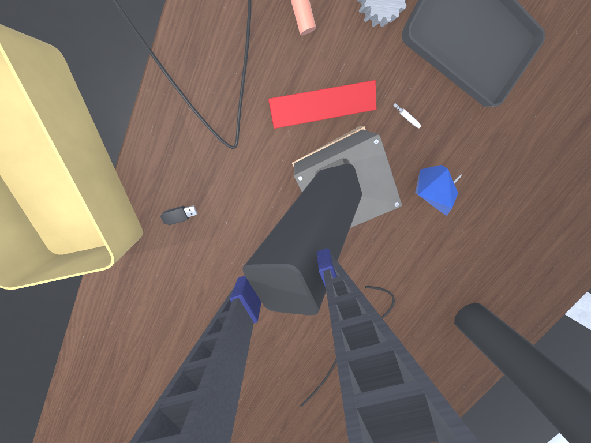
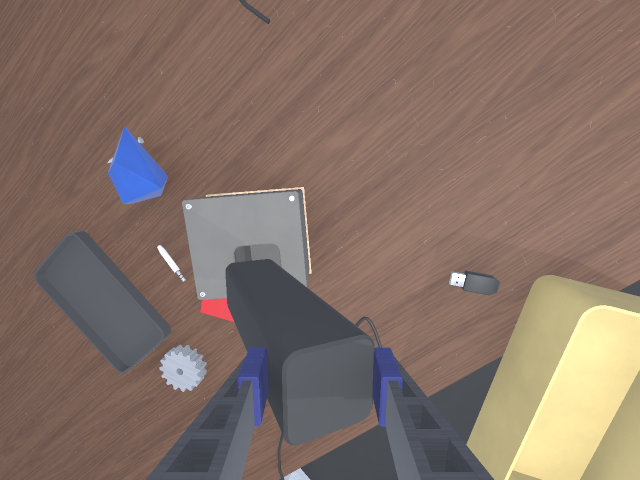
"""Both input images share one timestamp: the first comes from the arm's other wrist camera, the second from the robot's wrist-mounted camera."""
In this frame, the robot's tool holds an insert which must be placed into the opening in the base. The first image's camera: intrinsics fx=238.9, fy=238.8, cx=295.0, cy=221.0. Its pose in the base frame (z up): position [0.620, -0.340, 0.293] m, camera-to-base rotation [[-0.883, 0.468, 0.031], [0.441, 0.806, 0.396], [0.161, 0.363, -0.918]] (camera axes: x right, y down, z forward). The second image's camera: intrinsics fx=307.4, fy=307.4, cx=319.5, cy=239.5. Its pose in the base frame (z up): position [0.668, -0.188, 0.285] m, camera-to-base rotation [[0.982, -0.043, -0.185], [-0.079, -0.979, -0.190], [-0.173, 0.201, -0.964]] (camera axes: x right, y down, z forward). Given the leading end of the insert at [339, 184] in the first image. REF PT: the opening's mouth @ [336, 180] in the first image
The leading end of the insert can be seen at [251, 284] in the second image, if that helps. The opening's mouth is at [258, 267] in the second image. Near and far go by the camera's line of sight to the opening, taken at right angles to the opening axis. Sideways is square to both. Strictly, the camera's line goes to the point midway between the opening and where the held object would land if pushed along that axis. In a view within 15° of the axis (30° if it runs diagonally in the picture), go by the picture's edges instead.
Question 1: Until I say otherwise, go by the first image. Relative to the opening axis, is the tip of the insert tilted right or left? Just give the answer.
right
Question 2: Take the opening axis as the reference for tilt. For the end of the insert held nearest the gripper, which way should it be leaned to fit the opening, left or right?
right
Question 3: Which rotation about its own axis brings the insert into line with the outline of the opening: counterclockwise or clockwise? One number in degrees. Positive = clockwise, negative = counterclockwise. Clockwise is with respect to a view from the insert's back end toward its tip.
-5
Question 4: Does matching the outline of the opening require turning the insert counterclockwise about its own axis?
yes
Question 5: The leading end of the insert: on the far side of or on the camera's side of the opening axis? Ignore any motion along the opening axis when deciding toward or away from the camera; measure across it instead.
camera's side
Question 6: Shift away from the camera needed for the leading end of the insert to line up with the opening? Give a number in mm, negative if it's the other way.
5.1
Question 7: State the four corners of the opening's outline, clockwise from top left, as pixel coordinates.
[313, 172], [347, 156], [359, 188], [327, 202]
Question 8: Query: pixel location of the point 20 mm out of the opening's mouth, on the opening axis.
[340, 186]
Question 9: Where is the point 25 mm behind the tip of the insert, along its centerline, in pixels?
[332, 196]
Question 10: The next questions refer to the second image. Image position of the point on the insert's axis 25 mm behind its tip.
[259, 295]
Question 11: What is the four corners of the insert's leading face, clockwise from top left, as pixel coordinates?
[226, 264], [273, 259], [274, 302], [229, 310]
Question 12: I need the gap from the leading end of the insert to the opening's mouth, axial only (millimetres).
28.7
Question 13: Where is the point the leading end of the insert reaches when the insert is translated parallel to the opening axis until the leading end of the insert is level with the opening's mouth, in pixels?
[259, 273]
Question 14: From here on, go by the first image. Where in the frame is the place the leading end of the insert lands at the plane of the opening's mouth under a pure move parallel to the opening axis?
[334, 176]
